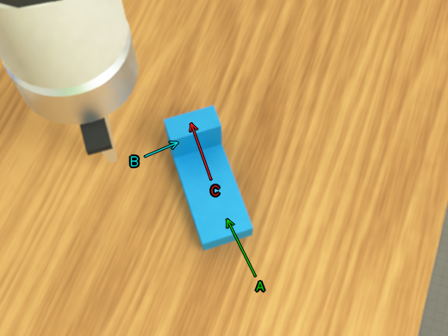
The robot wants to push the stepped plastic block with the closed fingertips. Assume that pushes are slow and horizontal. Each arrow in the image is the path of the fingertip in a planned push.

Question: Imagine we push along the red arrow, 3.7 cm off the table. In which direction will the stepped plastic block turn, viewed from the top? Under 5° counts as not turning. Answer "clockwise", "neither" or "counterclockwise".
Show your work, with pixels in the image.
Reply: The push goes from (210, 179) to (191, 123).
In the image, it goes mostly up.
The center of mass is at (205, 171). Projected to the push's height, it's at (203, 159).
The push's line passes through the center of mass.
Pushing up, through the center of mass, slides it with almost no turn.
Answer: neither
